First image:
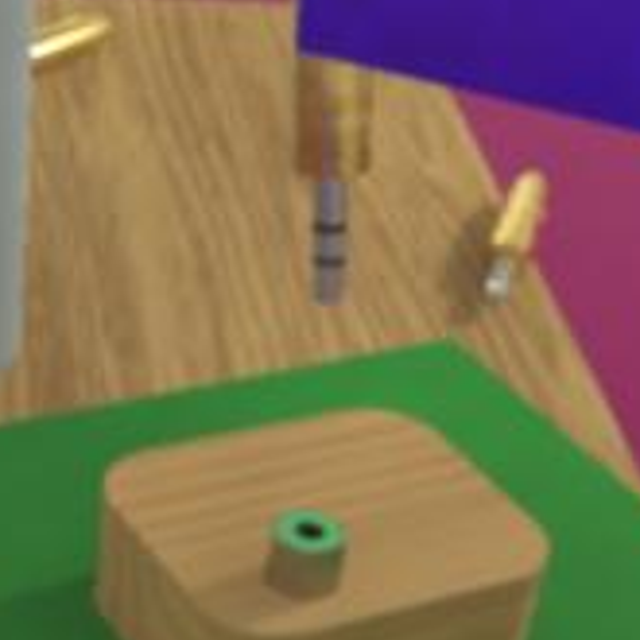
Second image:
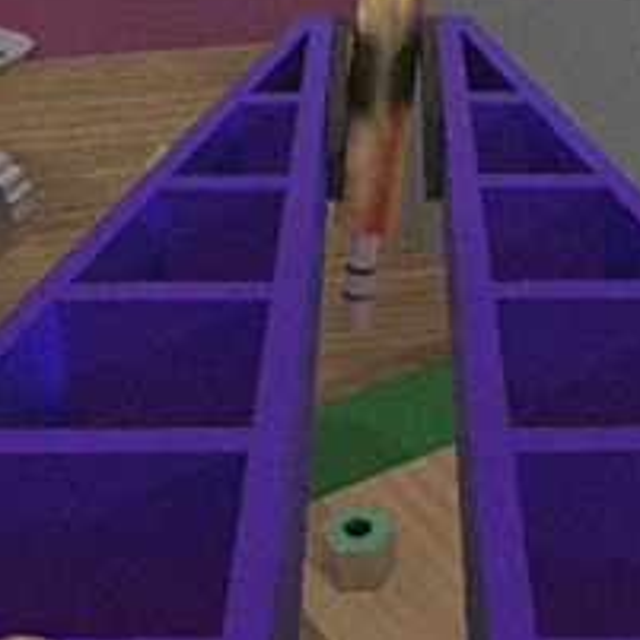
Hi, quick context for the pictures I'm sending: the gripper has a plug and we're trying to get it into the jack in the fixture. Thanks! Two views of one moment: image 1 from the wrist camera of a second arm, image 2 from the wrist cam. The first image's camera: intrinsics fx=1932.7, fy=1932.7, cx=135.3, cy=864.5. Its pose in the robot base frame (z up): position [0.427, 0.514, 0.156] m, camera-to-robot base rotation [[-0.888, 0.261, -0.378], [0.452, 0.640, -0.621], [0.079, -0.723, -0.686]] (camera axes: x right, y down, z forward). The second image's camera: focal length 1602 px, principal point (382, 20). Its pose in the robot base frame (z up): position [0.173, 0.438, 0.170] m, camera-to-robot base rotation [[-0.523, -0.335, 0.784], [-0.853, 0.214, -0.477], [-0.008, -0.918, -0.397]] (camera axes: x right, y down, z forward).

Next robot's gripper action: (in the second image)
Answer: Swing the plug's back end 7° to the left and 7° toward the viewer, pivoting on its tip. Shift the plug 2.1 mm toward the viewer. Then push it straight in.

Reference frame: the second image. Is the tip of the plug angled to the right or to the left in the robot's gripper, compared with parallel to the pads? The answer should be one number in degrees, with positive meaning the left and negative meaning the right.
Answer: 7
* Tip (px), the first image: (328, 301)
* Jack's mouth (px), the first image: (309, 531)
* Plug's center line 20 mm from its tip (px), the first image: (332, 106)
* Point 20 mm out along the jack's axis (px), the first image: (335, 378)
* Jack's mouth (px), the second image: (357, 528)
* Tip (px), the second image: (353, 327)
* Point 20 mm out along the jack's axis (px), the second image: (355, 399)
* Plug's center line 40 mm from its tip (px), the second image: (390, 13)
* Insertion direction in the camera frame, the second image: [0.01, 0.92, 0.40]
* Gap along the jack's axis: 29.0 mm
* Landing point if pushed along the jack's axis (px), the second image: (356, 516)
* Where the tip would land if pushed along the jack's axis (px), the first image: (291, 530)

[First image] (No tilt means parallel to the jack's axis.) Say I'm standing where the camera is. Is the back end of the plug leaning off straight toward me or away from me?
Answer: Away

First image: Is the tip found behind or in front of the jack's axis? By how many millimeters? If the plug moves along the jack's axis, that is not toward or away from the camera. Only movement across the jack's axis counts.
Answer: In front, 0.4 mm
